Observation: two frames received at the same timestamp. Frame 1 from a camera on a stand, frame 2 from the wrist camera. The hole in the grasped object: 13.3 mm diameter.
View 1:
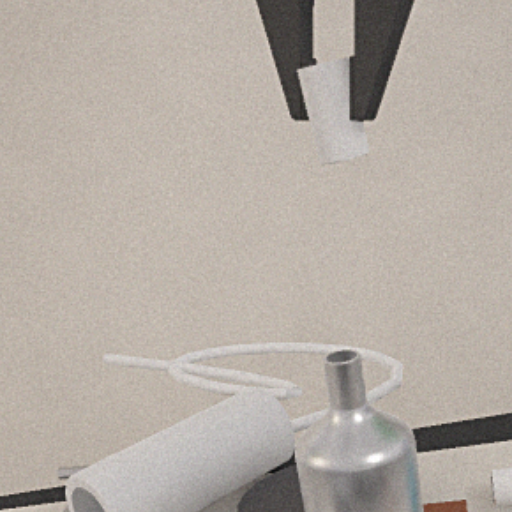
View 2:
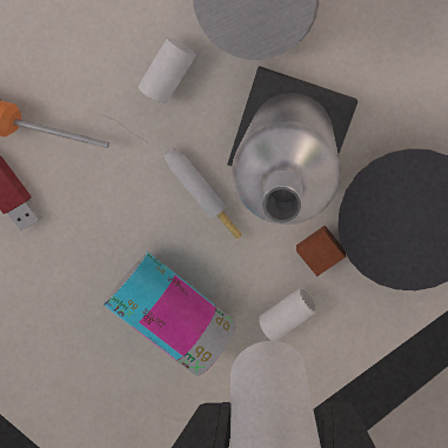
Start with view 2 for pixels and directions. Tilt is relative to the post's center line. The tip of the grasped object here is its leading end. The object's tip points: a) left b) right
a

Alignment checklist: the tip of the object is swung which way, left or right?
left

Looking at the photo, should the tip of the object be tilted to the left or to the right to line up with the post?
To the right.

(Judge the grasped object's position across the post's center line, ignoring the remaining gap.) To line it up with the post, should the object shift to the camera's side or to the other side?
the camera's side
